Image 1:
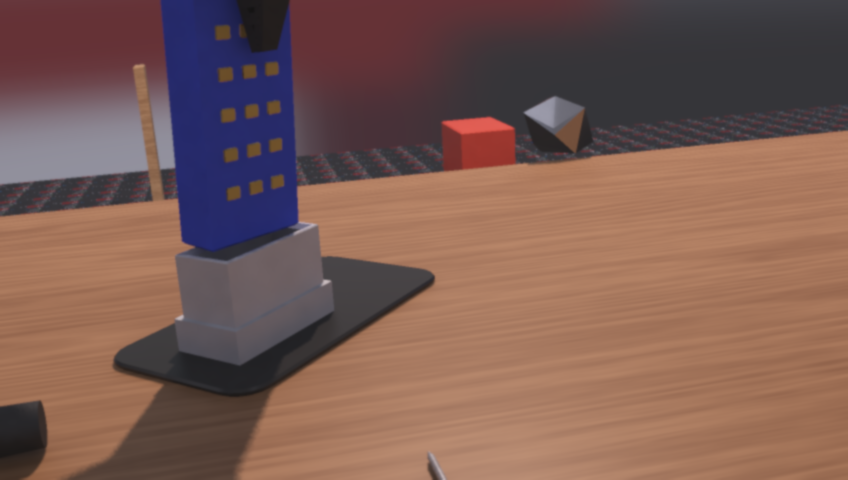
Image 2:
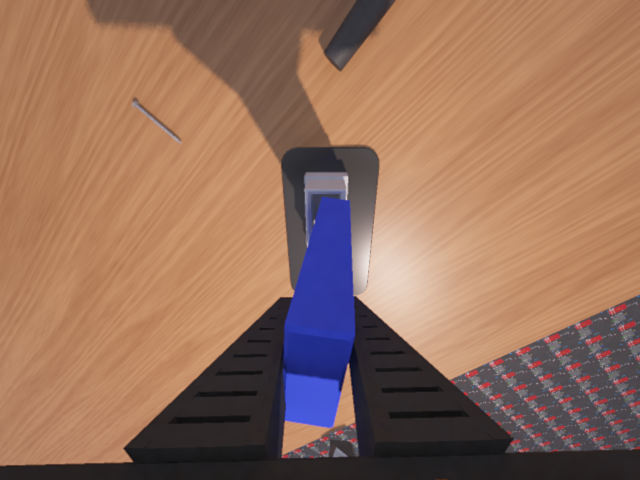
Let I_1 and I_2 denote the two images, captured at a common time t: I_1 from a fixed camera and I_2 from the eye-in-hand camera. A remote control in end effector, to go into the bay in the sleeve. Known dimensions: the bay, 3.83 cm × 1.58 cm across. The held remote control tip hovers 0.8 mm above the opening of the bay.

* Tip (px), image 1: [242, 234]
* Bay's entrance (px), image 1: [249, 238]
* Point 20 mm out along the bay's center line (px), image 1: [242, 178]
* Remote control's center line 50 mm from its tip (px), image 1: [232, 79]
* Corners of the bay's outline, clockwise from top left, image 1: [188, 253], [269, 221], [305, 225], [226, 258]
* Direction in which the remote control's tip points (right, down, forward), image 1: [-0.01, 0.95, 0.31]
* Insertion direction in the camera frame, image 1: [0.05, 0.96, 0.29]
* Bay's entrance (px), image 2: [325, 228]
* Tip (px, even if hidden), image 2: [331, 229]
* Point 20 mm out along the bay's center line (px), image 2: [324, 245]
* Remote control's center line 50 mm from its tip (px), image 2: [324, 287]
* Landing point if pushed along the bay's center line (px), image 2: [331, 229]
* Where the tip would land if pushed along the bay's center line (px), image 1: [242, 236]
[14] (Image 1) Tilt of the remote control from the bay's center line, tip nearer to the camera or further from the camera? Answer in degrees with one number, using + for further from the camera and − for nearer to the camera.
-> 2
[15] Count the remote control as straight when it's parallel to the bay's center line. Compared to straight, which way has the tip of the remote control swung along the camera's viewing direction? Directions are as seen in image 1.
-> Away from the camera
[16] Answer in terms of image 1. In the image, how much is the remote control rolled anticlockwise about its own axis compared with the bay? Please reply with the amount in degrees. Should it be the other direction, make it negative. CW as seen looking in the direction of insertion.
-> -6
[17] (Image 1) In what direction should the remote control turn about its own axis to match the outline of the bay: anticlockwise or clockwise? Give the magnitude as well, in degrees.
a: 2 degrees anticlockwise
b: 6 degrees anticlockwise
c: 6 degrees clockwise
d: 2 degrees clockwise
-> b
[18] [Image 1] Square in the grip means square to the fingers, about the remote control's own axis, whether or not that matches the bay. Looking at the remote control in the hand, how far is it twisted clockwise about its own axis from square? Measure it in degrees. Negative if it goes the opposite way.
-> 6
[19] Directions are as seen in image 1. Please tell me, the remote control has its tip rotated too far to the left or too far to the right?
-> Too far to the left.
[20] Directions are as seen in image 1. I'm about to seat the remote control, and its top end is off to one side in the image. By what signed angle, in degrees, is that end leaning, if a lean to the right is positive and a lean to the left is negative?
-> 3°
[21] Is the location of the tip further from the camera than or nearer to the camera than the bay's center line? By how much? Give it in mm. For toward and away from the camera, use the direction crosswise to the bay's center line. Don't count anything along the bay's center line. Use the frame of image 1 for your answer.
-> Further, 3 mm
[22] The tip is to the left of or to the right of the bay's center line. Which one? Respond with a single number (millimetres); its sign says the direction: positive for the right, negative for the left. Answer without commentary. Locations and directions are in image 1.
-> -2
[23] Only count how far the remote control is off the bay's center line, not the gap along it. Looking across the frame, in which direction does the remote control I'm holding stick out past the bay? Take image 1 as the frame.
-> To the left.
